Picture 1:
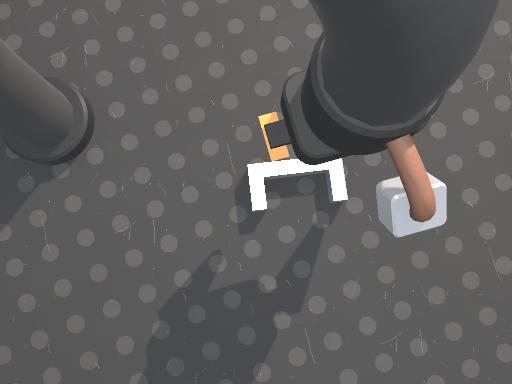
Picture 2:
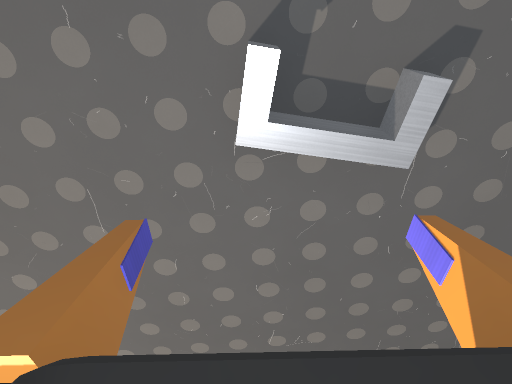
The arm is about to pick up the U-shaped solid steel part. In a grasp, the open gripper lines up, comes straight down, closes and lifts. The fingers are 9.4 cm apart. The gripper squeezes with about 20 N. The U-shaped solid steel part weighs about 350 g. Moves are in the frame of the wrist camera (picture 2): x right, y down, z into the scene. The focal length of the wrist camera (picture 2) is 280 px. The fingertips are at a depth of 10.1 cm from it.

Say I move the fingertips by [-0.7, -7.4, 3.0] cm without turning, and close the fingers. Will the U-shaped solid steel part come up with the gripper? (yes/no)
yes
